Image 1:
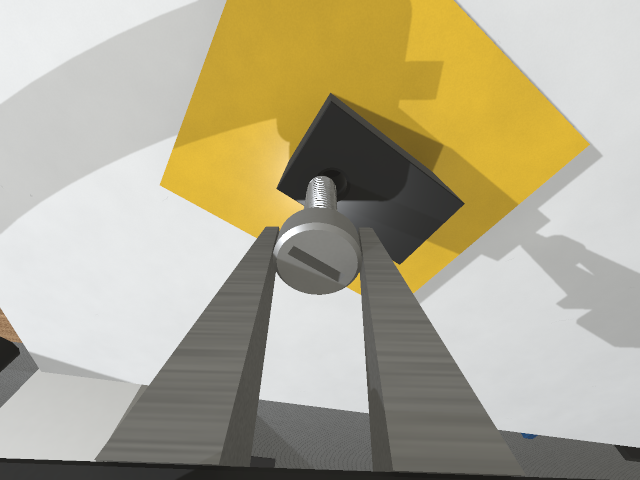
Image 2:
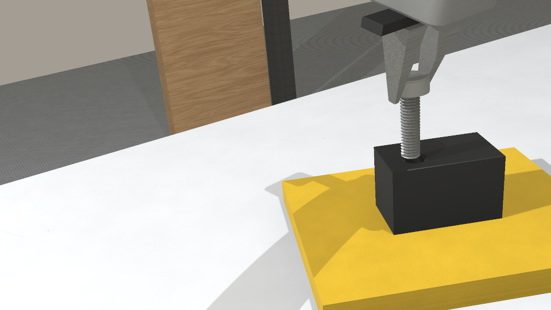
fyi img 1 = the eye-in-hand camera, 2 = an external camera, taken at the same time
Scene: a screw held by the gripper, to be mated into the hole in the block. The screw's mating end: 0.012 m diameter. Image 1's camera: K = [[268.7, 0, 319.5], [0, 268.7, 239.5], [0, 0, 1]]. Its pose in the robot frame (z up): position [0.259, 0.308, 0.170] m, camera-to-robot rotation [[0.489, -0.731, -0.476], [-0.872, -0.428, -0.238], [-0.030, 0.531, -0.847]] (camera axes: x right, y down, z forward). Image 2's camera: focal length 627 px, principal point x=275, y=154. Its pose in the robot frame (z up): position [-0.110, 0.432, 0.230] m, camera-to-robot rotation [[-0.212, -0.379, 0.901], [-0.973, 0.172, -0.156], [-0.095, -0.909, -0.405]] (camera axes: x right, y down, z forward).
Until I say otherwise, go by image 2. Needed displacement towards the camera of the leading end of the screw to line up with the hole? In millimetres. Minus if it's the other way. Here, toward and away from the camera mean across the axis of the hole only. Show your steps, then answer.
Image 2: leading end at x=410, y=155, hole at x=414, y=158
Image 1: leading end at x=321, y=189, hole at x=331, y=185
Let g be the gap along the axis, d the offset away from image 2's camera, and s the offset to the right in image 2
s ≈ -2.5 mm
In image 2 it looks 1.7 mm out along the axis: 0.91 g + 0.42 d = 1.7
In image 1 it looks -4.2 mm across the axis (right is positive): 0.82 d + 0.57 s = -4.2
Solving: g = 3.4 mm, d = -3.4 mm
Answer: -3.4

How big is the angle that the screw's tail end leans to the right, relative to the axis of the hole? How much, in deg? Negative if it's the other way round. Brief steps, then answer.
Leading end at x=410, y=155
50 mm back along its center line: x=409, y=77
If it were straight, that would be at x=409, y=77
The difference has a component of 0.0 px to the right
At about 1.74 px/mm, that's 0.0 / 1.74 = 0.0 mm
Its tail end leans asin(0.0 / 50) = 0° that way
Answer: 0

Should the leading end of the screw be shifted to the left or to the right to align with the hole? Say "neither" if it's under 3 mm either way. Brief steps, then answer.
Leading end at x=410, y=155, hole at x=414, y=158
Gap along the axis ≈ 3.5 mm
Pushed straight in, it lands at x=410, y=160
Its miss has a component of 4.0 px to the left
Scale that way ≈ 1.64 px/mm
Offset = 4.0 / 1.64 = 2.4 mm
Answer: neither
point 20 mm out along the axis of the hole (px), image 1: x=332, y=205
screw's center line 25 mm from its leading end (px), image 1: x=320, y=216
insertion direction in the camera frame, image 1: [0.03, -0.53, 0.85]
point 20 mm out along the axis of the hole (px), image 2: x=414, y=128
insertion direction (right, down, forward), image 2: [0.10, 0.91, 0.41]
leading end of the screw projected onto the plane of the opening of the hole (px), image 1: x=322, y=185
